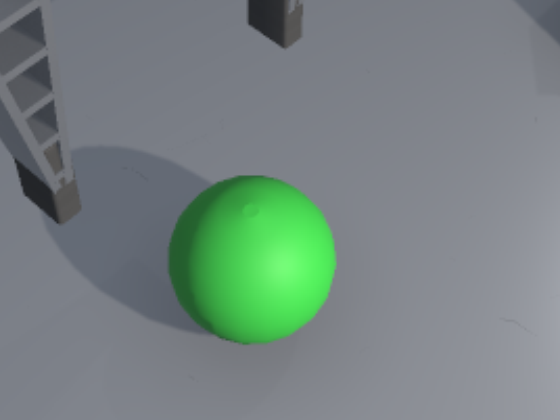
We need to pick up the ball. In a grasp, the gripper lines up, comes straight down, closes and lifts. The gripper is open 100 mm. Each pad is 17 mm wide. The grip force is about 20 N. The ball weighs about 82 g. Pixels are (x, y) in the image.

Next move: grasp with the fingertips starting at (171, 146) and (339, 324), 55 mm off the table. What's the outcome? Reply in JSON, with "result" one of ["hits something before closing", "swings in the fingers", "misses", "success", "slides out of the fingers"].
{"result": "slides out of the fingers"}
